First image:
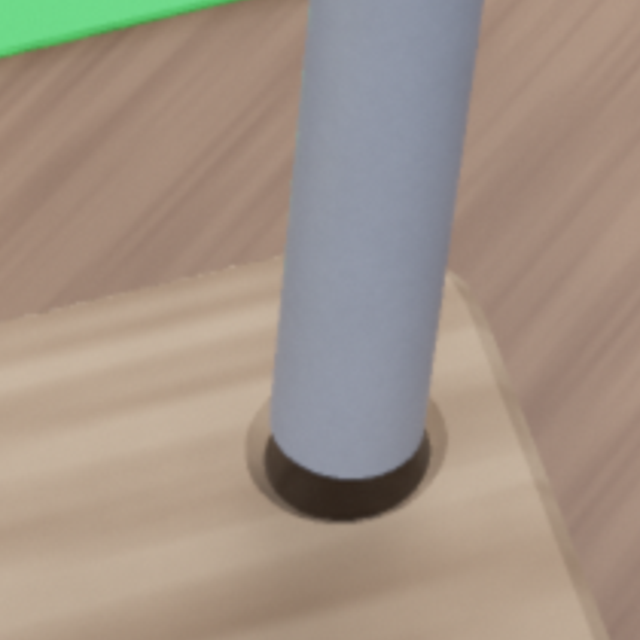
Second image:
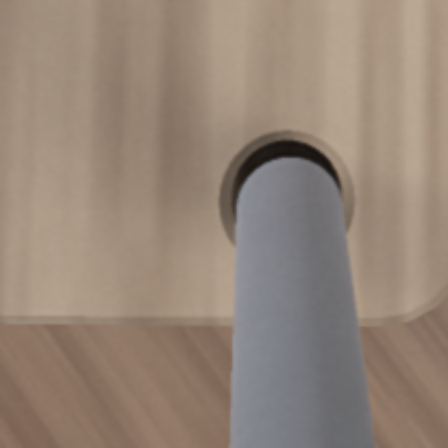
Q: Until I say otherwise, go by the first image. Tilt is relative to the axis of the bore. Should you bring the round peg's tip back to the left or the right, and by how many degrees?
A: The right, 9°
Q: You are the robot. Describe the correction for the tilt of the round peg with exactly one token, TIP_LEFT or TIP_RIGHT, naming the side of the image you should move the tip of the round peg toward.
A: TIP_RIGHT
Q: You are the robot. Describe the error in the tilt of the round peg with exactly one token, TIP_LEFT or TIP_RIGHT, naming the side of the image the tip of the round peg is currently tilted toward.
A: TIP_LEFT
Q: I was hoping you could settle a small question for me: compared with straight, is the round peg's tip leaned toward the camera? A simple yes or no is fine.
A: Yes
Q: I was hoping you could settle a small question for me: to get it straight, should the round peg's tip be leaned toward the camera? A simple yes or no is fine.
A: No
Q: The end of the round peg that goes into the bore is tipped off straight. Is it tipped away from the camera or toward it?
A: toward
